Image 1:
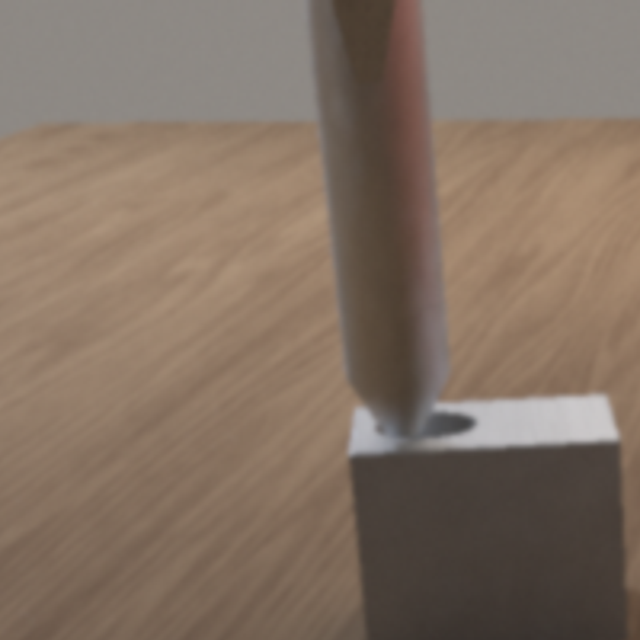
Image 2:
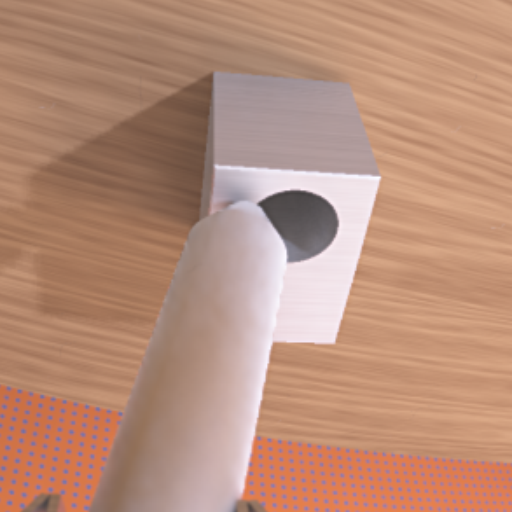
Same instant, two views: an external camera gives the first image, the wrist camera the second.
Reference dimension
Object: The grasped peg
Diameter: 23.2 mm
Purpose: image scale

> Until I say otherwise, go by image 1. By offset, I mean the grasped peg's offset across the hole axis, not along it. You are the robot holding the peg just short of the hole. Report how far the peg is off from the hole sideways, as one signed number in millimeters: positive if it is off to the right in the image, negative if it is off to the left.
-5.3 mm

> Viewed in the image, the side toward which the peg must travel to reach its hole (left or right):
Right

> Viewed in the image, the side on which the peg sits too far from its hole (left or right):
Left

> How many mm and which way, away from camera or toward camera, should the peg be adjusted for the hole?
12.1 mm away from the camera.

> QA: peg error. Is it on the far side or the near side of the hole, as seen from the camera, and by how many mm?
Near side, 12.1 mm

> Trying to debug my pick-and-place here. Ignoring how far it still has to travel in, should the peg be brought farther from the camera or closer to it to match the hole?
Farther

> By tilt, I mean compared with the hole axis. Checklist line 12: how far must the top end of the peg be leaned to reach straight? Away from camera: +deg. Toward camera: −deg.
12°

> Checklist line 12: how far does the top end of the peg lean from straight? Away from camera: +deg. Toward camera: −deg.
-12°
